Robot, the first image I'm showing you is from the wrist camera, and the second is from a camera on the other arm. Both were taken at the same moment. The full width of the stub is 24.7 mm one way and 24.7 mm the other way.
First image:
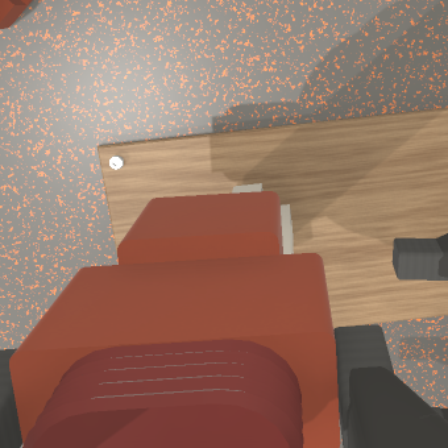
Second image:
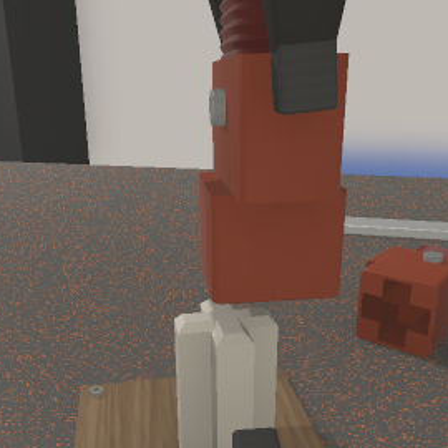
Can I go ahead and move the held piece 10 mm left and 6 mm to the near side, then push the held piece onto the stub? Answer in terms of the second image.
Not yet. Turn the held piece 3° counterclockwise, as seen from its tail end. Then make that move, and push it straight on.
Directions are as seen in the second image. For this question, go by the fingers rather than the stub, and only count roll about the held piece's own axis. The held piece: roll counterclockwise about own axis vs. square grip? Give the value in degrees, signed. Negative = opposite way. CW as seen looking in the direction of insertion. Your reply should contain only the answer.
0
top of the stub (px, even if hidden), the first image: (243, 282)
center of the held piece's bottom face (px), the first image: (218, 255)
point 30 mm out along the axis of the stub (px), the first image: (233, 351)
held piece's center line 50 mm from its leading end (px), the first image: (181, 395)
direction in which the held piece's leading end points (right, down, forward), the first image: [-0.03, -0.21, 0.98]
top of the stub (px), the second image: (225, 314)
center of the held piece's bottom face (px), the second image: (264, 277)
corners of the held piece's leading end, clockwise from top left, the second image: (199, 261), (304, 256), (342, 297), (212, 305)
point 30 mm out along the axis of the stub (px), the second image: (224, 195)
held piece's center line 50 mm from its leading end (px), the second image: (268, 69)
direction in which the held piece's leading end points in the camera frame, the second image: [0.01, 0.95, 0.32]
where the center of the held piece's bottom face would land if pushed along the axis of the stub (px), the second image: (263, 304)
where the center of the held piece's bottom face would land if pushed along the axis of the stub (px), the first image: (222, 243)
